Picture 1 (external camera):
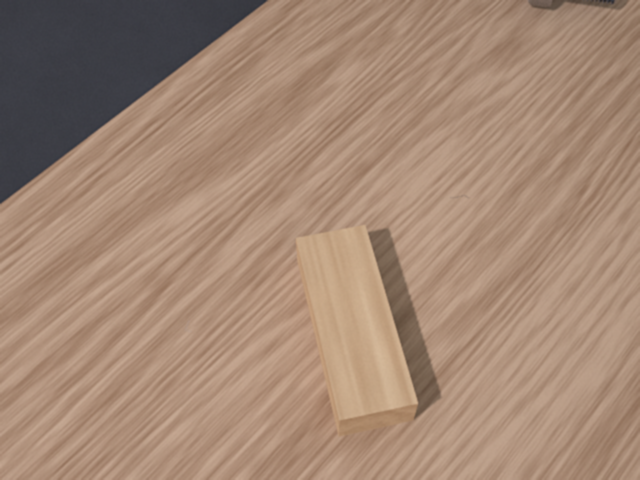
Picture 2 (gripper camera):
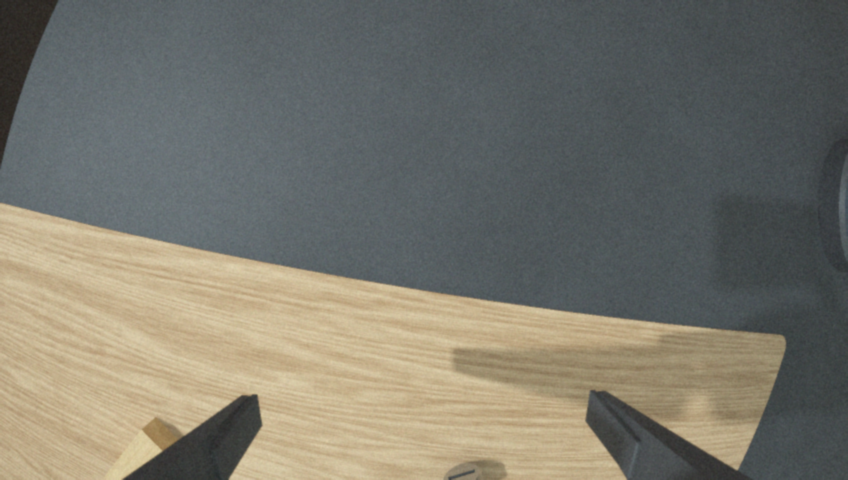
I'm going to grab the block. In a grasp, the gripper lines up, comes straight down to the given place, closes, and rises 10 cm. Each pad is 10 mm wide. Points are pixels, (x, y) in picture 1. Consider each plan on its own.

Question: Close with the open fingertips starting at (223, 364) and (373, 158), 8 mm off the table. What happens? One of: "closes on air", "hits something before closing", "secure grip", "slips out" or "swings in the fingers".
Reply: slips out

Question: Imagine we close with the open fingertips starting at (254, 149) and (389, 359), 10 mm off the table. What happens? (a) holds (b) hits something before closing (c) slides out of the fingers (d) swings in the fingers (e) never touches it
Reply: b

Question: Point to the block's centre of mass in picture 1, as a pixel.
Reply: (352, 326)

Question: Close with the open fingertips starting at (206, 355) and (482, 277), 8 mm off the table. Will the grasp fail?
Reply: No.

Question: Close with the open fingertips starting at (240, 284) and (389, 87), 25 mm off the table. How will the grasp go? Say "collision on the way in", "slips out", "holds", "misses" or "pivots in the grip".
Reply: misses

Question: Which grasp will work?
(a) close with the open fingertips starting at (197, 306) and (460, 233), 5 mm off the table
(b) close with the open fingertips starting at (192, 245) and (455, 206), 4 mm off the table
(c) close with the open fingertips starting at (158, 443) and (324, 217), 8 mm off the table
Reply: (a)

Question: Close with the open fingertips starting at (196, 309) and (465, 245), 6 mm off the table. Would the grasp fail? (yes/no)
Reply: no

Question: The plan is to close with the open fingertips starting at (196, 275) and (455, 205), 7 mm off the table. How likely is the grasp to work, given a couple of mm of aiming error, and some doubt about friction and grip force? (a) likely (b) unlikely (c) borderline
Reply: c

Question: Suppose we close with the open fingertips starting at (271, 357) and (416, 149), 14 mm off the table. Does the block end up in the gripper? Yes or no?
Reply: No

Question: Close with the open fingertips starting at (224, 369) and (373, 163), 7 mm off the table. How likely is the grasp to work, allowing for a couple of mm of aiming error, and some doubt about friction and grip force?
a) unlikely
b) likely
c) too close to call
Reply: a
